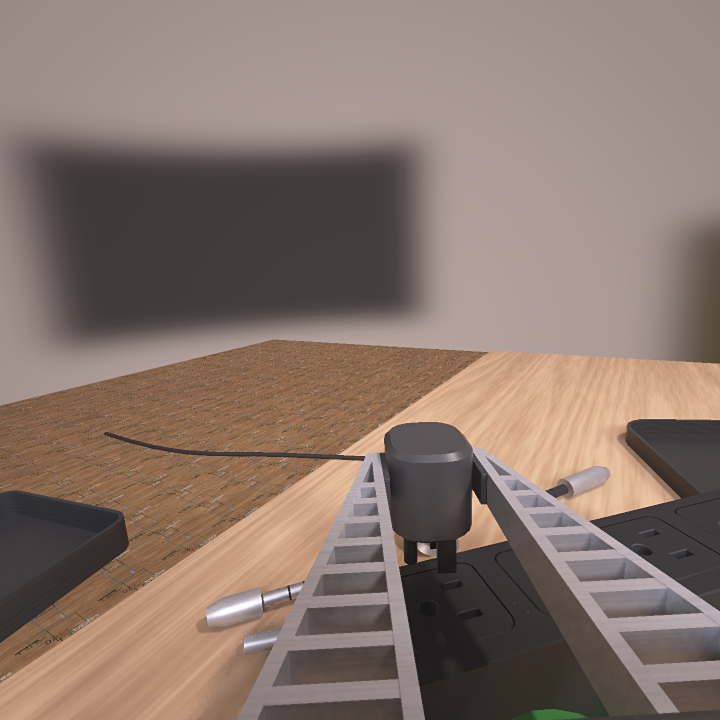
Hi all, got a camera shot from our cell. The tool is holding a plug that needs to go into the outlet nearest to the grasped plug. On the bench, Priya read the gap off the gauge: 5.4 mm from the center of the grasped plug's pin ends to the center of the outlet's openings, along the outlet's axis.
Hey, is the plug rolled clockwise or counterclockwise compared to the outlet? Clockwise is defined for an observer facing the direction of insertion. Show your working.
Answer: Across its leading end, its midline runs from x=404, y=561 to x=451, y=559
Matched to the outlet, that would run from x=405, y=565 to x=449, y=555
So it's rolled about 14° clockwise
Answer: clockwise
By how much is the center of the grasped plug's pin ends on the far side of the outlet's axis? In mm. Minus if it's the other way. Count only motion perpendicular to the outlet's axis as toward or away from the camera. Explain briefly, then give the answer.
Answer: Leading end at x=427, y=560, outlet at x=445, y=602
Gap along the axis ≈ 5.4 mm
Pushed straight in, it lands at x=428, y=574
Its miss has a component of 27.4 px to the far side
Scale that way ≈ 2.2 px/mm
Offset = 27.4 / 2.2 = 12.5 mm
Answer: 12.5
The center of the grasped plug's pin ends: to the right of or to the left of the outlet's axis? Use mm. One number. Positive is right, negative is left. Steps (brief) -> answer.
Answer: Leading end at x=427, y=560, outlet at x=445, y=602
Gap along the axis ≈ 5.4 mm
Pushed straight in, it lands at x=428, y=574
Its miss has a component of 17.2 px left
Scale that way ≈ 3.04 px/mm
Offset = 17.2 / 3.04 = 5.7 mm
Answer: -5.7
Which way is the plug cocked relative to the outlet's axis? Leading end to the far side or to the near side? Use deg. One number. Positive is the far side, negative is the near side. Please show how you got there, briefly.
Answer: If it were straight, the plug would be seen about 52° from end-on
It's seen about 53° from end-on
Its tail end leans 53 - 52 = 1° to the far side, so its leading end points to the near side
Answer: -1
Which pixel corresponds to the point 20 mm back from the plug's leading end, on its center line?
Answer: x=427, y=508
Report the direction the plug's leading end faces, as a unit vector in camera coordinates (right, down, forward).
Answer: [0.04, 0.98, 0.20]
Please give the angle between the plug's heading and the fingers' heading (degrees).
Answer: 90 degrees
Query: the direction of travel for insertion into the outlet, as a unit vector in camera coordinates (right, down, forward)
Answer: [0.05, 0.98, 0.21]
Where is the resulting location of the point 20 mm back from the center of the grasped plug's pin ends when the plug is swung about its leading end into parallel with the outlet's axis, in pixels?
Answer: x=426, y=508
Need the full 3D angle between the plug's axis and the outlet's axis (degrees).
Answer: 1 degree
